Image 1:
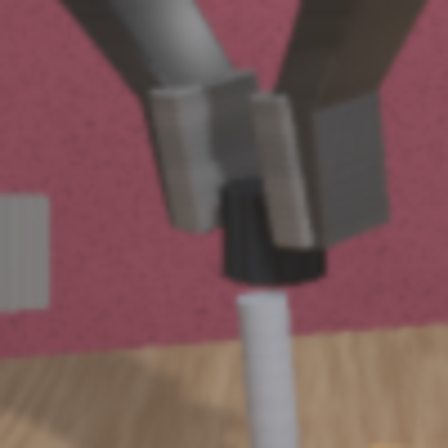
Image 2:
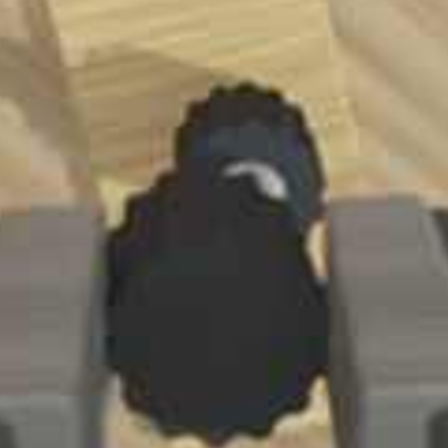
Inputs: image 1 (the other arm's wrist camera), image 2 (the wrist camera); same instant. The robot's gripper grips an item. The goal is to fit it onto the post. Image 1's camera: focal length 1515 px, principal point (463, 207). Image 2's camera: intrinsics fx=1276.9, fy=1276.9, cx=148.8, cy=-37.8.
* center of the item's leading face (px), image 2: (204, 259)
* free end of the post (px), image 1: (262, 297)
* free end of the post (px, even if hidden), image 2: (264, 327)
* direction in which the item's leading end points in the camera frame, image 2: [-0.04, -0.18, 0.98]
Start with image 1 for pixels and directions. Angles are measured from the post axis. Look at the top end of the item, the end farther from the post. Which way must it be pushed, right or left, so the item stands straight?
Left
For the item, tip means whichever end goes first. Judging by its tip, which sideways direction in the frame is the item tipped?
Left
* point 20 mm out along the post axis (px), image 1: (252, 179)
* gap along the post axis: 1.8 mm
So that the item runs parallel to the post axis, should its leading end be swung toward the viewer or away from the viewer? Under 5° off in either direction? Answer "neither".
neither
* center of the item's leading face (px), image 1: (275, 274)
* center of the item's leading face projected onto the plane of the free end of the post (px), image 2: (203, 251)
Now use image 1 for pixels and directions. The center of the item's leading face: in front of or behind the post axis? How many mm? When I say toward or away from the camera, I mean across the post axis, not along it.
9.1 mm behind
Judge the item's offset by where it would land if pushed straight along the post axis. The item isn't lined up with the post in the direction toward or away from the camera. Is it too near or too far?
Too far
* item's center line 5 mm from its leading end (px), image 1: (274, 245)
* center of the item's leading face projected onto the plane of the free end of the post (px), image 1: (275, 284)
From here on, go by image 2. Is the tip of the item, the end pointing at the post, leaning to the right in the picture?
No
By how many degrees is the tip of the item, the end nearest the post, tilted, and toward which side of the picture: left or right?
4° to the left
